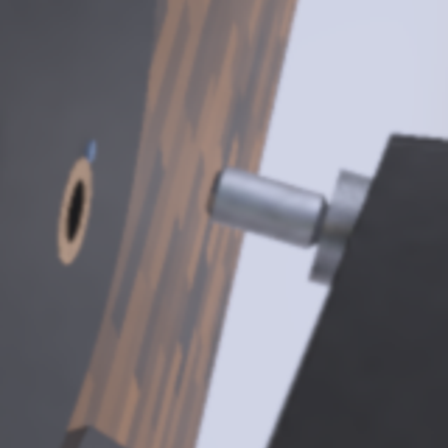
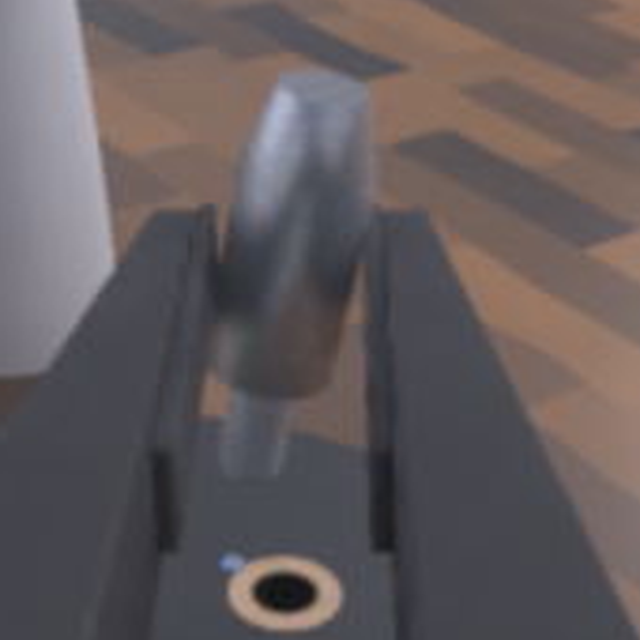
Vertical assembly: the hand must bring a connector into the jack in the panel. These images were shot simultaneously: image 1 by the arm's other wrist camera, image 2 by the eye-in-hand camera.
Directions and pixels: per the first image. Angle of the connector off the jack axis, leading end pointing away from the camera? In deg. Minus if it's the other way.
-2.7

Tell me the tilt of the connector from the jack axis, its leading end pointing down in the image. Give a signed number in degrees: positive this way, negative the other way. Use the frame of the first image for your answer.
-6.6

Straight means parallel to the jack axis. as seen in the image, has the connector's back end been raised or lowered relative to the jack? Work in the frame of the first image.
it's been lowered.
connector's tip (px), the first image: [211, 191]
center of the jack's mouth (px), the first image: [75, 210]
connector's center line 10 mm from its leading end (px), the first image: [313, 221]
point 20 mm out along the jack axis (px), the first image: [284, 247]
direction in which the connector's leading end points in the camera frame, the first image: [-0.95, -0.28, -0.09]
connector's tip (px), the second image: [247, 469]
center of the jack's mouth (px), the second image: [284, 592]
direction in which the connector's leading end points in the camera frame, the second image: [-0.19, 0.87, 0.46]
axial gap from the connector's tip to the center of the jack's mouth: 12.4 mm
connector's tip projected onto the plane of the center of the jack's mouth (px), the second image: [242, 582]
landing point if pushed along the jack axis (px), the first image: [80, 168]

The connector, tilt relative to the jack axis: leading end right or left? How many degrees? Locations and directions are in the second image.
left, 7.1°
